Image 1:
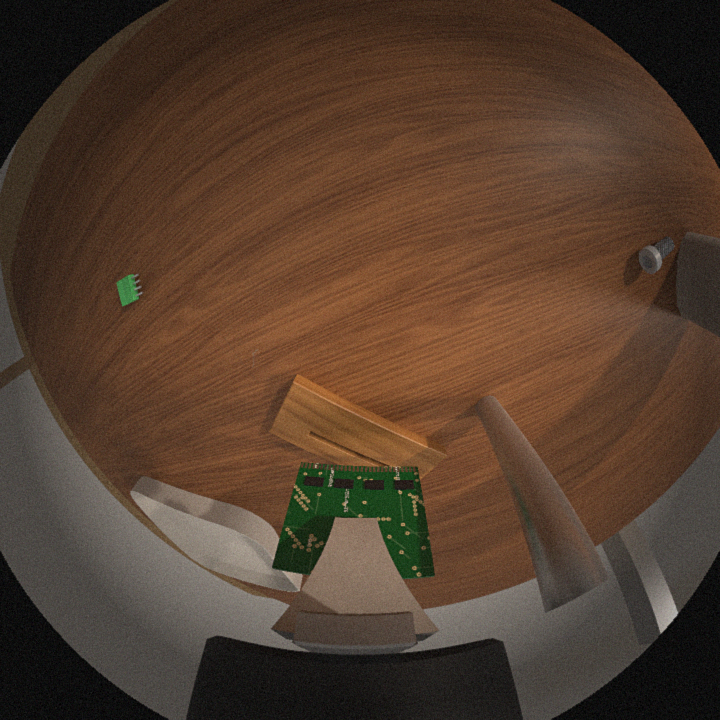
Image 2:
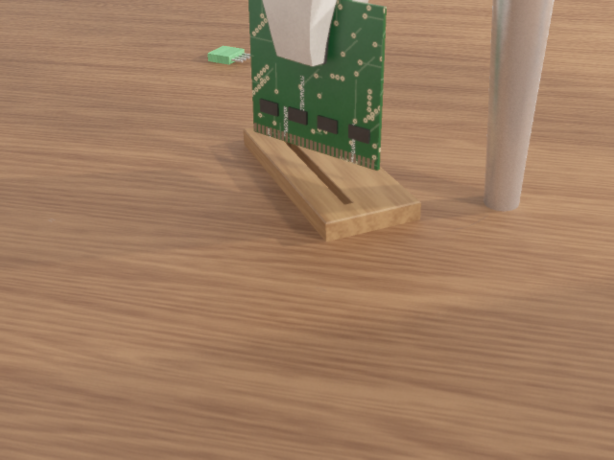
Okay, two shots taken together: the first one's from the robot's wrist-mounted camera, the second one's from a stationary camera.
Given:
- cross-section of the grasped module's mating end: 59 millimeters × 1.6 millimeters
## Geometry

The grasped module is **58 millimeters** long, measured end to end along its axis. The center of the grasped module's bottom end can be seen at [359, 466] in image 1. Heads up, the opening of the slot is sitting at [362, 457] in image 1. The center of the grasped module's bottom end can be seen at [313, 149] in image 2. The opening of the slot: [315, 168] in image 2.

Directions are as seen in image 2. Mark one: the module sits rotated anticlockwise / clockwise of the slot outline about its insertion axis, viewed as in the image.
anticlockwise
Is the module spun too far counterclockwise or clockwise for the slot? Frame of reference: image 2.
Counterclockwise
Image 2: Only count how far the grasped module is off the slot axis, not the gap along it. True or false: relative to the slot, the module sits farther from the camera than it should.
True
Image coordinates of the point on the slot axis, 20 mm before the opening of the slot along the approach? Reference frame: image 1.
[360, 487]
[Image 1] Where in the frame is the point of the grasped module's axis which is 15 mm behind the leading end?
[357, 490]
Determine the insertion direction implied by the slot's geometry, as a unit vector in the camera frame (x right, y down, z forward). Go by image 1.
[0.05, -0.42, 0.91]
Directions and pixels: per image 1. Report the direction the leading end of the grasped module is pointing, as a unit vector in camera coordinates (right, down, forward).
[0.04, -0.40, 0.91]
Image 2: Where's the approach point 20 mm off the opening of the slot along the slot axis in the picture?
[314, 120]
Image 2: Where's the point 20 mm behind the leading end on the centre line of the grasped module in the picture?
[313, 99]
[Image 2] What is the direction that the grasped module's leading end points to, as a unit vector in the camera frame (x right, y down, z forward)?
[0.00, 0.87, 0.49]
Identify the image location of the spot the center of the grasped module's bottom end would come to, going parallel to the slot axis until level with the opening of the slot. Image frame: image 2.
[314, 167]
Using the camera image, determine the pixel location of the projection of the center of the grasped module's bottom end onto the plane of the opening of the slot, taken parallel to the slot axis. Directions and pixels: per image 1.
[359, 456]
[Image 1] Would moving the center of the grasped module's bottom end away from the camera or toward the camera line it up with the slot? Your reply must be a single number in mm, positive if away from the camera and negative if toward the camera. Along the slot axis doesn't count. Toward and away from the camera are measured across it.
1
